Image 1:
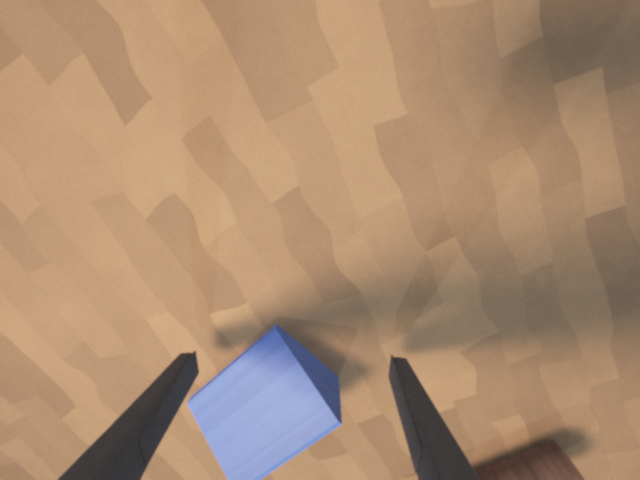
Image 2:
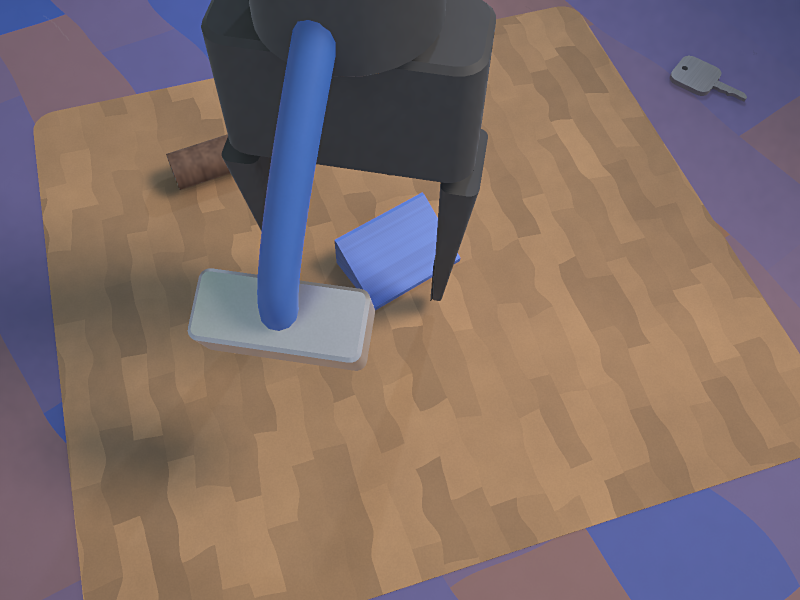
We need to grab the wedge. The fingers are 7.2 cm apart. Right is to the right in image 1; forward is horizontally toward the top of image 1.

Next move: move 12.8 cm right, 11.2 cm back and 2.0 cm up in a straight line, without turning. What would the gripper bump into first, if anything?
The wedge
